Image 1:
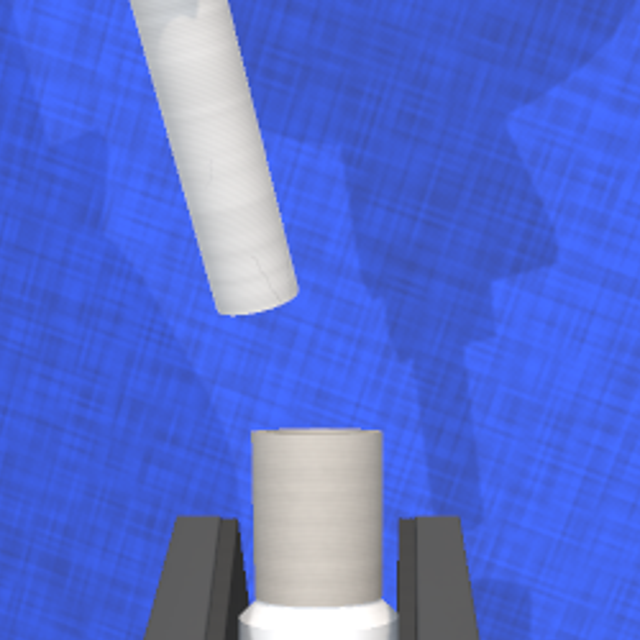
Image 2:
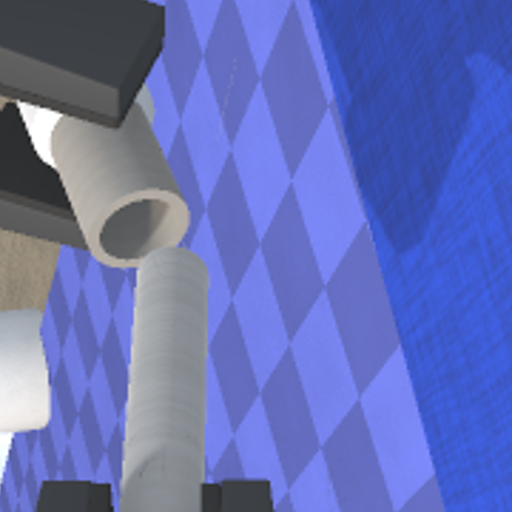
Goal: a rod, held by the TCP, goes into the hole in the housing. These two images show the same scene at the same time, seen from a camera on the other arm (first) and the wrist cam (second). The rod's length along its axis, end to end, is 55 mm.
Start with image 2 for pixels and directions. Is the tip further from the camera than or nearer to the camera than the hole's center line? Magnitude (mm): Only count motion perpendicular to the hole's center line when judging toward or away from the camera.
nearer, 5 mm

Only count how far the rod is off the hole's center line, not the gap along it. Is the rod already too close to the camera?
Yes

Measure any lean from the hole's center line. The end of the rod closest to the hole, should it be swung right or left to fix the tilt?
It should be swung left.

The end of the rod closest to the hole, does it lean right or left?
It leans right.

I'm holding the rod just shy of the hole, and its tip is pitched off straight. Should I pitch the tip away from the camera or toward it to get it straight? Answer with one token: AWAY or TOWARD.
TOWARD
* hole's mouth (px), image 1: (316, 431)
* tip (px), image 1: (257, 299)
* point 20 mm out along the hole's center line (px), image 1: (314, 204)
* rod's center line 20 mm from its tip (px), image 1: (195, 64)
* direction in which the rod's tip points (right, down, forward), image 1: [0.20, 0.84, 0.51]
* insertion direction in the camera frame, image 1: [0.00, 0.98, 0.19]
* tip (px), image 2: (172, 276)
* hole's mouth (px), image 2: (139, 229)
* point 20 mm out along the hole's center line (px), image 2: (197, 366)
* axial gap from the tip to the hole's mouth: 12 mm
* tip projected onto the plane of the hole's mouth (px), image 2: (138, 196)
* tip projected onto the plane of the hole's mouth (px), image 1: (260, 431)
